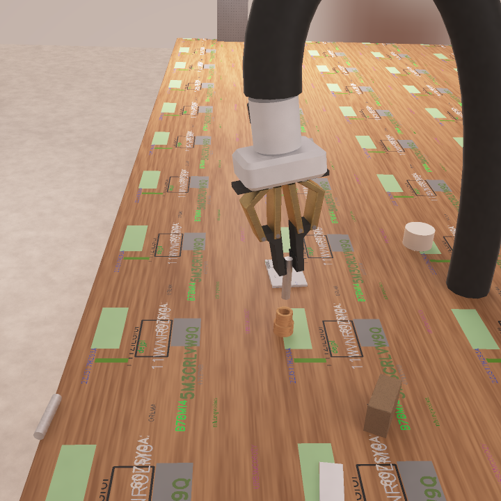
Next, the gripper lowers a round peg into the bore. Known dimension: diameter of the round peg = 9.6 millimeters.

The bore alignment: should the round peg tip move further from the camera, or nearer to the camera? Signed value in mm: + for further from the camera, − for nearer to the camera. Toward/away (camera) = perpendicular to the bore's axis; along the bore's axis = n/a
+0.4

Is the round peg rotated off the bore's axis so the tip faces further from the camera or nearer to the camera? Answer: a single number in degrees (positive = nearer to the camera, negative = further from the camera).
+3

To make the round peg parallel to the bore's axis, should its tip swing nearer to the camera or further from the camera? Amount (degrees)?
3° further

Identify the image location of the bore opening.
[284, 311]

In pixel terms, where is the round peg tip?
[285, 297]

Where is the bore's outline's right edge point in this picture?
[289, 311]

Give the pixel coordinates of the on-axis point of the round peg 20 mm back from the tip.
[286, 281]

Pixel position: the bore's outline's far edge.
[284, 308]

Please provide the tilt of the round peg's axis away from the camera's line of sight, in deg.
58

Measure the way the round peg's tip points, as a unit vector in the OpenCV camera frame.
[-0.04, 0.89, 0.46]

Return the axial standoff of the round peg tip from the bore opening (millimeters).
18.6

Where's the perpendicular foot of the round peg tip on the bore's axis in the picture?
[285, 297]

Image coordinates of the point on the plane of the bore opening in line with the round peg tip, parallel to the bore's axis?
[284, 311]
